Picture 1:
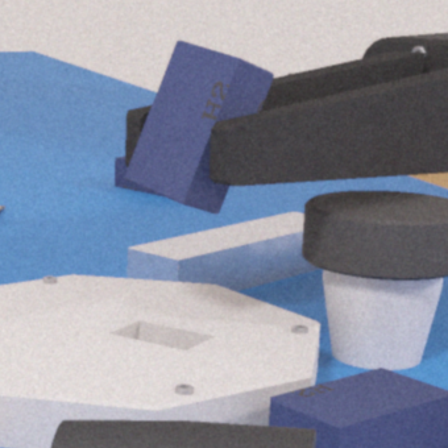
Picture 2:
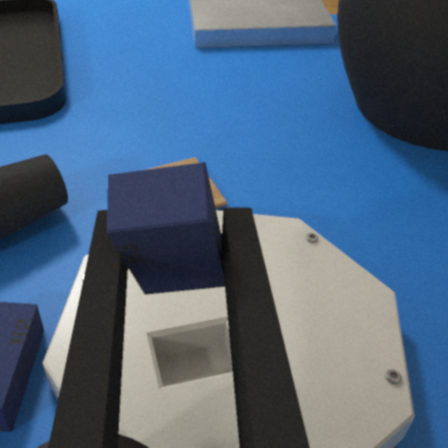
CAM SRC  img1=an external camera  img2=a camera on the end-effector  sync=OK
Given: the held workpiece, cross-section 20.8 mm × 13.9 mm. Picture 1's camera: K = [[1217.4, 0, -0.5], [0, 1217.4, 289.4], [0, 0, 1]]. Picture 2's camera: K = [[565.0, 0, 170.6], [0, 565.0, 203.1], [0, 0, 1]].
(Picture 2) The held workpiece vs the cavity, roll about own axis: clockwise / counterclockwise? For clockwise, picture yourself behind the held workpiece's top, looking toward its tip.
clockwise
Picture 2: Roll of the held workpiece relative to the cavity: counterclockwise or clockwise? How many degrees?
clockwise, 12 degrees
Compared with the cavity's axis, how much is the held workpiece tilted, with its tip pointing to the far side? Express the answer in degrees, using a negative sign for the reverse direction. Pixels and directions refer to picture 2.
19
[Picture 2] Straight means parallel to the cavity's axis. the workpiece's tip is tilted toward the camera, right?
no
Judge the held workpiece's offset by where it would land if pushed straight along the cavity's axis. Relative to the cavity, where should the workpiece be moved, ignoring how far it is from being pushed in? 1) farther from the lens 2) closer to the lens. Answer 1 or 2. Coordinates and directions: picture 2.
2
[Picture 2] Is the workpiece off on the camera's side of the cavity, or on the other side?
the other side
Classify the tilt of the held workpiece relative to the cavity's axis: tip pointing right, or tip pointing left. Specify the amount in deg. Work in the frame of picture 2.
right, 8 degrees
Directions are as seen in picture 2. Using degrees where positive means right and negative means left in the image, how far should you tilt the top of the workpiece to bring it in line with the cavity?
8°
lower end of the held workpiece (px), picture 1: [170, 197]
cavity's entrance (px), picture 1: [160, 331]
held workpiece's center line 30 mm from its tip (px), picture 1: [216, 80]
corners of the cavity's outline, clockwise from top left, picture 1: [103, 330], [139, 315], [218, 332], [183, 348]
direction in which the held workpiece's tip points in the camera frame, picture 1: [-0.34, 0.92, 0.18]
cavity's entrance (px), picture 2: [196, 350]
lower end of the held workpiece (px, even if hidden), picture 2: [184, 265]
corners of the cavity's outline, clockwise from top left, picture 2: [151, 335], [226, 320], [243, 367], [162, 384]
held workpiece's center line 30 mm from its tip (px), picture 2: [162, 210]
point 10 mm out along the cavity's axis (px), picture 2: [196, 330]
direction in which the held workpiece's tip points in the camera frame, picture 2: [0.17, 0.49, 0.86]
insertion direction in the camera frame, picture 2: [0.02, 0.75, 0.66]
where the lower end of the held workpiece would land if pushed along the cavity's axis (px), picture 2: [184, 346]
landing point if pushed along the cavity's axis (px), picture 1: [166, 335]
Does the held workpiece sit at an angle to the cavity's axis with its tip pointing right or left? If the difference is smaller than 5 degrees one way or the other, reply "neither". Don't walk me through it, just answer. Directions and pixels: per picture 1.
left
